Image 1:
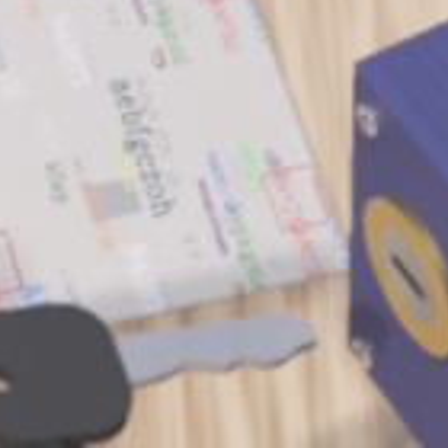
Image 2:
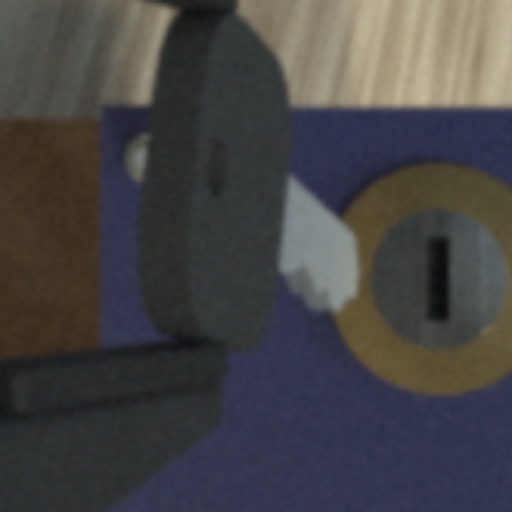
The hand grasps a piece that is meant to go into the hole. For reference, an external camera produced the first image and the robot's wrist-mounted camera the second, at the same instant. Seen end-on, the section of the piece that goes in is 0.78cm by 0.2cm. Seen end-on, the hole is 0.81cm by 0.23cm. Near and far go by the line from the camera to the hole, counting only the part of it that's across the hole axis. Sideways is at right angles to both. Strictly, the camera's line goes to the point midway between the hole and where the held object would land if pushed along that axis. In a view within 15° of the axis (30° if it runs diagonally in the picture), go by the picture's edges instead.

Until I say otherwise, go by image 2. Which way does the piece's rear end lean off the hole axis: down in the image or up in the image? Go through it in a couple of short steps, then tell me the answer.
Tip at [345, 283]
30 mm back along its center line: [254, 212]
If it were straight, that would be at [169, 292]
The difference has a component of 75.4 px up in the image
At about 14.02 px/mm, that's 75.4 / 14.02 = 5.4 mm
Its rear end leans asin(5.4 / 30) = 10° that way, so its tip points down in the image
Answer: up

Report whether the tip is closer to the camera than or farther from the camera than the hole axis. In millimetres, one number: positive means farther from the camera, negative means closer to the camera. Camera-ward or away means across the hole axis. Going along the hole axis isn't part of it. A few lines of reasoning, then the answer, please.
Image 2: tip at [345, 283], hole at [438, 279]
Image 1: tip at [314, 336], hole at [408, 277]
Let g be the gap along the axis, d the offset away from image 2's camera, and s the offset downward in image 2
s ≈ -0.1 mm
In image 2 it looks 8.0 mm out along the axis: 0.35 g + 0.94 d = 8.0
In image 1 it looks 14.6 mm out along the axis: 0.94 g + 0.27 d - 0.2 s = 14.6
Solving: g = 14.6 mm, d = 3.1 mm
Answer: 3.1

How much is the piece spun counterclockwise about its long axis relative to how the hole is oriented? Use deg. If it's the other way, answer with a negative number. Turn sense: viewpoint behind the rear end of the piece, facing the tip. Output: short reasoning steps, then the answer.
Across its tip, its midline runs from [344, 296] to [347, 270]
Matched to the hole, that would run from [344, 296] to [346, 270]
So it's rolled about 2° clockwise
Answer: -2

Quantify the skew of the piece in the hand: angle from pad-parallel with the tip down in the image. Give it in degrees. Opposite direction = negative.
11

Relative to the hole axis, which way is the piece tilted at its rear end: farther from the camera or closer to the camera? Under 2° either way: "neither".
closer

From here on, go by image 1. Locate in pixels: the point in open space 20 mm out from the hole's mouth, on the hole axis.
[279, 338]

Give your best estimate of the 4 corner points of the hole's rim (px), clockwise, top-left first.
[392, 250], [425, 293], [424, 303], [392, 261]

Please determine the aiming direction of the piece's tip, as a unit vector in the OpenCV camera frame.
[0.94, -0.07, 0.33]

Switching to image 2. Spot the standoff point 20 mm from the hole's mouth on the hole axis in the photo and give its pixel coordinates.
[353, 284]

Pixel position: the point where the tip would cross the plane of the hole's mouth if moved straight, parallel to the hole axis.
[408, 280]

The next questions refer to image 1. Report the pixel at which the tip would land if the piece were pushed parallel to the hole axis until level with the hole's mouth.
[408, 291]
